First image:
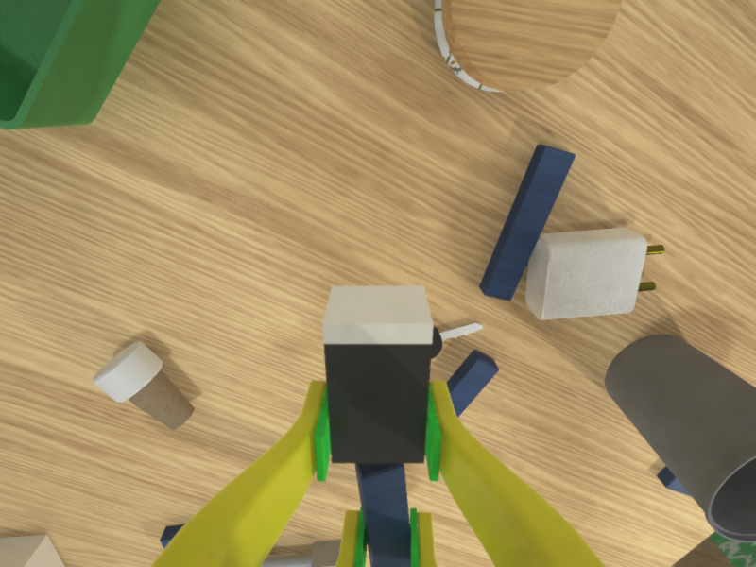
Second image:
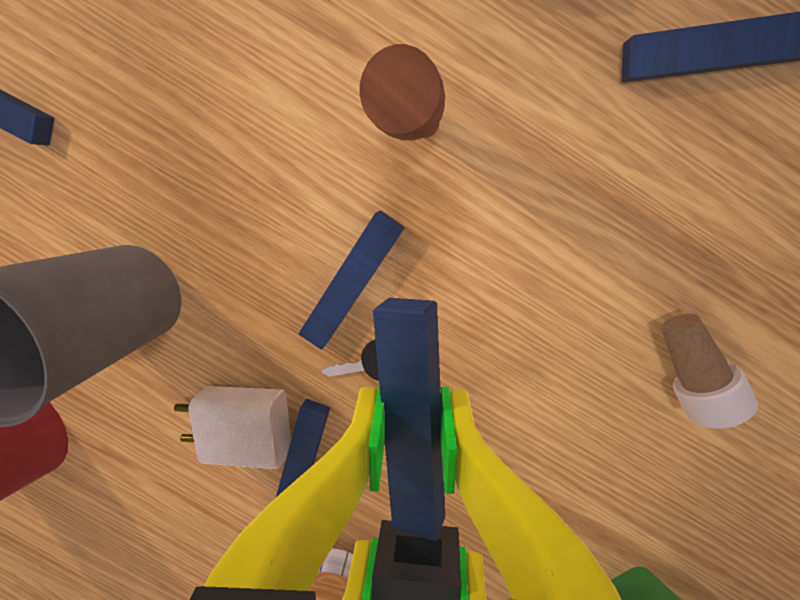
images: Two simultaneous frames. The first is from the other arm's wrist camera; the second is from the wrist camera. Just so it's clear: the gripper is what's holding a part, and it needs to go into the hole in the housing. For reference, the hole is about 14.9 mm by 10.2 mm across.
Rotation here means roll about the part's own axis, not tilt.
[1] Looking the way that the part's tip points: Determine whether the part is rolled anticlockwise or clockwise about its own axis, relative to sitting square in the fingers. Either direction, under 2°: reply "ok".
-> Clockwise

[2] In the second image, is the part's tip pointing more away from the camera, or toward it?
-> Away

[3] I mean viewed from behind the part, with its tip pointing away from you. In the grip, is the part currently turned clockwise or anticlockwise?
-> Clockwise

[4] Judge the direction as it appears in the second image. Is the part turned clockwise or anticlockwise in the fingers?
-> Clockwise

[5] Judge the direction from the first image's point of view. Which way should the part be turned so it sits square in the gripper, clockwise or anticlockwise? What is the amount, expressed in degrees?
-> 20° clockwise
